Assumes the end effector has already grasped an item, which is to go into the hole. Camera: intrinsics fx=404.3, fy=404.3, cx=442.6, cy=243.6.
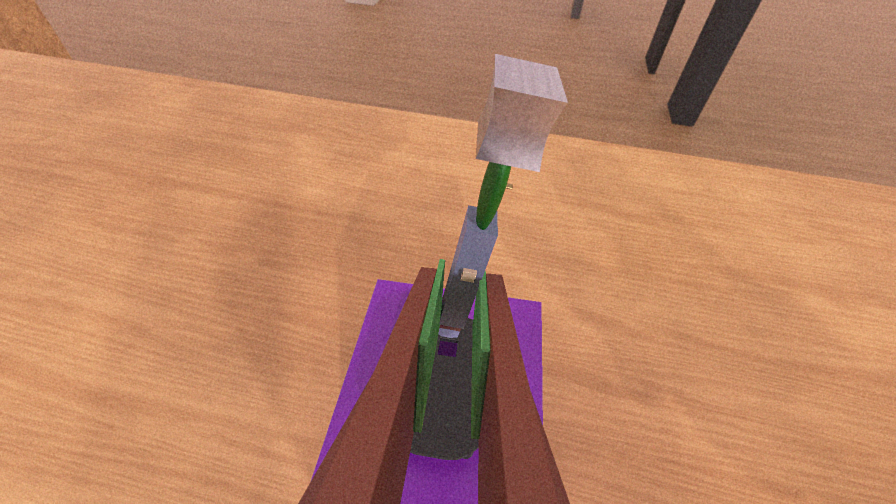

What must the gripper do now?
Tilt the item's upper end 8° to the left and 4° toward the viewer, pivoting on its bottom. Roll it 3° clockwise, as seen from its upper end. Move the item 1 mm to the right and 6 mm away from the viewer. Then slide it straight in.
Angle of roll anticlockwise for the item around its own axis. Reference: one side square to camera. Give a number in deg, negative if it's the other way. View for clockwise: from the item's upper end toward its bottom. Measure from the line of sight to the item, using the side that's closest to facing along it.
10
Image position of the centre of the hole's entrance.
[447, 347]
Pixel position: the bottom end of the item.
[446, 333]
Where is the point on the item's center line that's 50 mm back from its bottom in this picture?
[491, 193]
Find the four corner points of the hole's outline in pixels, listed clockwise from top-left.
[440, 337], [458, 340], [455, 357], [437, 354]
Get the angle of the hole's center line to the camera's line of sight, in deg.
28°
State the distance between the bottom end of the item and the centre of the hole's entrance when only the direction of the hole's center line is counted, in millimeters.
19 mm
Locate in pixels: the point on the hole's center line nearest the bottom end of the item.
[449, 315]
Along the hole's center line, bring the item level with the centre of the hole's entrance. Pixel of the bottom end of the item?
[444, 364]
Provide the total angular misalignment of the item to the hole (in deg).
9°
